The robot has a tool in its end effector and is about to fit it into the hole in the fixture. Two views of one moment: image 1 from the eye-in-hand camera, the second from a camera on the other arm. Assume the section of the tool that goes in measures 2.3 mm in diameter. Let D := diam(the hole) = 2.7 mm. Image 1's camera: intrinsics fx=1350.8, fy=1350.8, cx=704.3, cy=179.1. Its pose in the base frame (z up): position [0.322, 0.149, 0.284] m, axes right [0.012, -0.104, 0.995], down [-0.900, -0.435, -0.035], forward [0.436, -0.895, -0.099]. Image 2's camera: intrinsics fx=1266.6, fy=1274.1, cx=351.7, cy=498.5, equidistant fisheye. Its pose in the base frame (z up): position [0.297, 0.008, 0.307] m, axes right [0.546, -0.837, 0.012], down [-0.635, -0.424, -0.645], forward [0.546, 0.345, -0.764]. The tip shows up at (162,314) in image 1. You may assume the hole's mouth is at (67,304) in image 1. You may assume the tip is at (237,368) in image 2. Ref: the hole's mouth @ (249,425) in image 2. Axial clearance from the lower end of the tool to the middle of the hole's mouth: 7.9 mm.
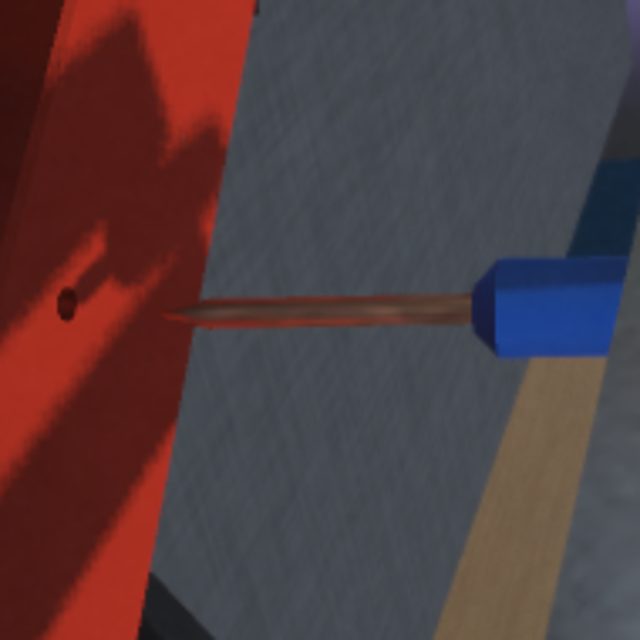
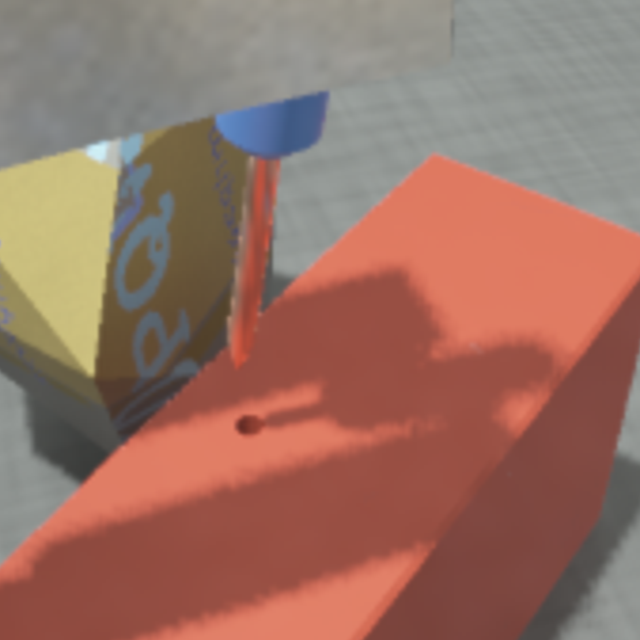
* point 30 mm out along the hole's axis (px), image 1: (448,294)
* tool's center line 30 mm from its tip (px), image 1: (559,307)
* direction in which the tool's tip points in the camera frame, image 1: [-1.00, 0.02, -0.05]
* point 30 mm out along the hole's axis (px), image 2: (231,143)
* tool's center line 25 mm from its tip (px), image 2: (269,127)
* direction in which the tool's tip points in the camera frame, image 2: [-0.15, 0.61, 0.78]
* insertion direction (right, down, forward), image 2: [-0.01, 0.65, 0.76]
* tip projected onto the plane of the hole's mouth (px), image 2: (242,432)
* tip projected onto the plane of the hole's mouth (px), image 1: (64,317)

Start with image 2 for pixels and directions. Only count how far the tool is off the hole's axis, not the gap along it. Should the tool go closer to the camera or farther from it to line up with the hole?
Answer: Farther

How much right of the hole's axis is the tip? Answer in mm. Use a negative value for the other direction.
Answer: -0.7

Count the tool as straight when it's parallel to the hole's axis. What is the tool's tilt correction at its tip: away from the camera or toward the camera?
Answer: The tip needs 3.0° toward the camera.

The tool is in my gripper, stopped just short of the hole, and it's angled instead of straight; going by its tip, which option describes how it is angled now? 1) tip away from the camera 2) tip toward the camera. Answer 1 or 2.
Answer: 1
